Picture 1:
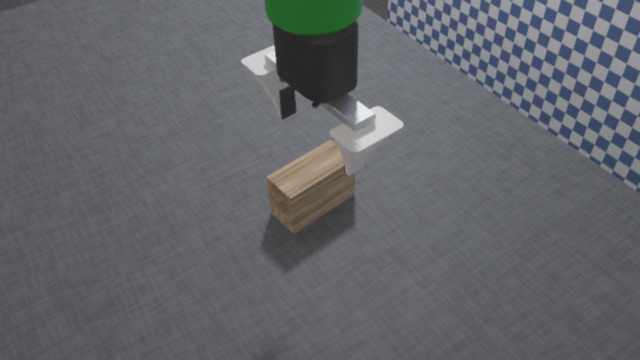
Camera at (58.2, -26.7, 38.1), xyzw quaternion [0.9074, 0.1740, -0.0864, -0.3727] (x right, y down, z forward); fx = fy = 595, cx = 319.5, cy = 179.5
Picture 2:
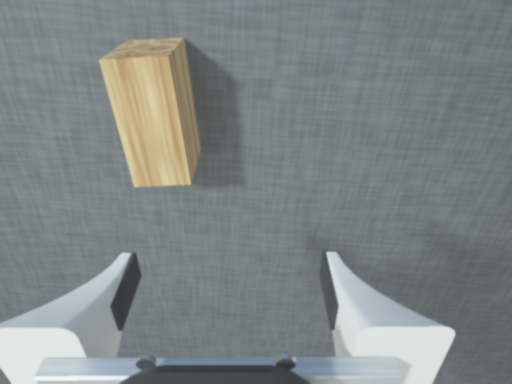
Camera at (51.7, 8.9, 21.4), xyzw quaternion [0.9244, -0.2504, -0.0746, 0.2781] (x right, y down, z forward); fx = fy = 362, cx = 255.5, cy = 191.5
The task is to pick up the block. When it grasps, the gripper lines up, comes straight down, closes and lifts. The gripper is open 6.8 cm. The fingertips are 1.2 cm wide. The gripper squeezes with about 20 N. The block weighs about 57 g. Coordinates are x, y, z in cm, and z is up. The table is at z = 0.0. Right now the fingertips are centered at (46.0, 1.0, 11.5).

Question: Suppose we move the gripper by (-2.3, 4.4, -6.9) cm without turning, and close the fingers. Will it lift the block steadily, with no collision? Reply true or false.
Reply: false

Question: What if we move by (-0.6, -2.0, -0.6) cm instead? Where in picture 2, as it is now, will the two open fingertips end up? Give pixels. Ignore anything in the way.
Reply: (163, 287) and (325, 287)

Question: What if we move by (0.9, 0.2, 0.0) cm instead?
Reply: (153, 251) and (339, 250)

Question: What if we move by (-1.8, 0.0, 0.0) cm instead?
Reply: (103, 280) and (278, 280)

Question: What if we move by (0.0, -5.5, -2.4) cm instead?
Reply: (224, 299) and (359, 298)

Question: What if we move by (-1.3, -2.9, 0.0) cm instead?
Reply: (159, 318) and (320, 317)

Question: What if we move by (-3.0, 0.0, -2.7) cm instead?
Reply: (104, 245) and (253, 245)

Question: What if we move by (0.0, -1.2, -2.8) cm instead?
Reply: (173, 236) and (322, 236)

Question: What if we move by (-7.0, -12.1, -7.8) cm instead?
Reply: (199, 322) and (288, 322)
